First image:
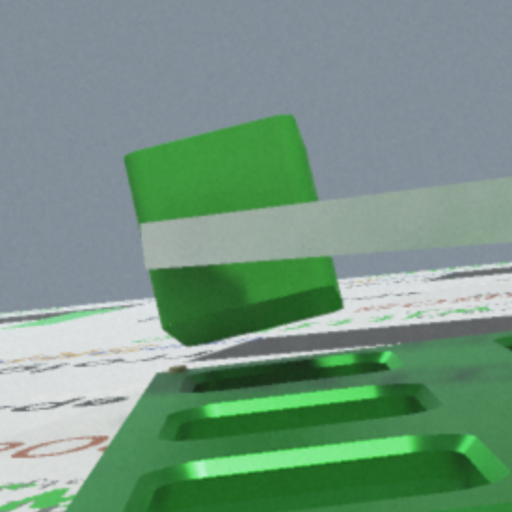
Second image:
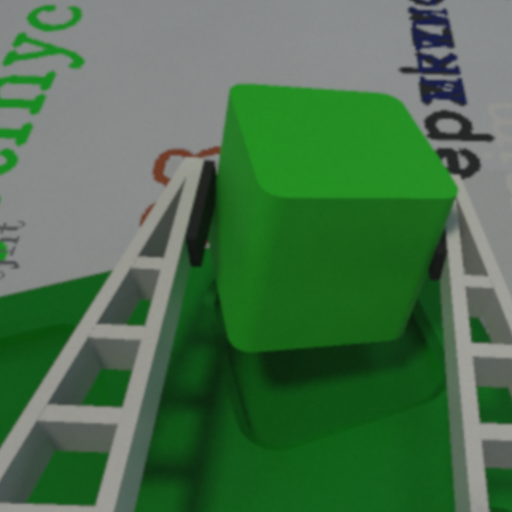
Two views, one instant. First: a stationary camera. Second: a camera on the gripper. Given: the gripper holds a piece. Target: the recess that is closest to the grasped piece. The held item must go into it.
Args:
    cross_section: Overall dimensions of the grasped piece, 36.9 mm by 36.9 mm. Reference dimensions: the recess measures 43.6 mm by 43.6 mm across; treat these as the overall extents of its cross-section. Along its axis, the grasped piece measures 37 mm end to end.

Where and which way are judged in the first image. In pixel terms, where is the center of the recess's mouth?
(290, 371)
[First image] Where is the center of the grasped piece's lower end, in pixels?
(256, 318)
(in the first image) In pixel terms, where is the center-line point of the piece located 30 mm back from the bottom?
(225, 185)
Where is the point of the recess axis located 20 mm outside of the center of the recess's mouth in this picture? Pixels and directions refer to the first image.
(279, 280)
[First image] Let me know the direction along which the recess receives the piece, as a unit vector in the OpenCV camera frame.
[0.11, 0.99, 0.11]
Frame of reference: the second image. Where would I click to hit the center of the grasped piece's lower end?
(303, 280)
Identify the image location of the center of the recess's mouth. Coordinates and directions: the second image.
(324, 330)
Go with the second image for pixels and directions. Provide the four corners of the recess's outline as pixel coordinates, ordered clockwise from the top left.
(206, 280), (378, 237), (452, 385), (255, 451)
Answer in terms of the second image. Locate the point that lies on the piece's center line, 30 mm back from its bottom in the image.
(332, 167)
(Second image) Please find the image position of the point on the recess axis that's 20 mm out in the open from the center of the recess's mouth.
(327, 277)
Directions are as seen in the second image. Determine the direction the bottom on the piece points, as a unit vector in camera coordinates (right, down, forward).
[-0.25, 0.79, 0.56]
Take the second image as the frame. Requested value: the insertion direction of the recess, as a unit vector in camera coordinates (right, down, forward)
[-0.09, 0.69, 0.72]
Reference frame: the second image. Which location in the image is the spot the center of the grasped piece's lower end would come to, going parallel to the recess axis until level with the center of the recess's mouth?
(302, 313)
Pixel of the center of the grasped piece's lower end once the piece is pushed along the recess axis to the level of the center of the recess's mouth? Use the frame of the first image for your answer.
(263, 375)
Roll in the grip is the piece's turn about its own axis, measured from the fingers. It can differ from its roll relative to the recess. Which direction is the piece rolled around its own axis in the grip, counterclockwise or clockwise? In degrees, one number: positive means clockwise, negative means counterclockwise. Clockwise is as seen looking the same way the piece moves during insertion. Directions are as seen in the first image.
-18
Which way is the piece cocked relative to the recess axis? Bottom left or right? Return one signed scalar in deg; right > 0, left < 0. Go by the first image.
6
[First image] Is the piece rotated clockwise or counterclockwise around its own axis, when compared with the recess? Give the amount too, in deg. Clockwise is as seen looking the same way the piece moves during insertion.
Clockwise, 5 deg
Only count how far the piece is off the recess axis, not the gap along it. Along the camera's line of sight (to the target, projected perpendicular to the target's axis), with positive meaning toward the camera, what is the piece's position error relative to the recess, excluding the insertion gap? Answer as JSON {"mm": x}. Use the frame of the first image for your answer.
{"mm": 3.3}
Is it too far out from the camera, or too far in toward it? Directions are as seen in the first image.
Too far in toward the camera, 3.3 mm.
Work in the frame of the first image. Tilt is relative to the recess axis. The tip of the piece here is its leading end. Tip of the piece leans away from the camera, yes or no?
No
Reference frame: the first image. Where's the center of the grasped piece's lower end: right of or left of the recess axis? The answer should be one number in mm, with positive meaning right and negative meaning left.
-5.9
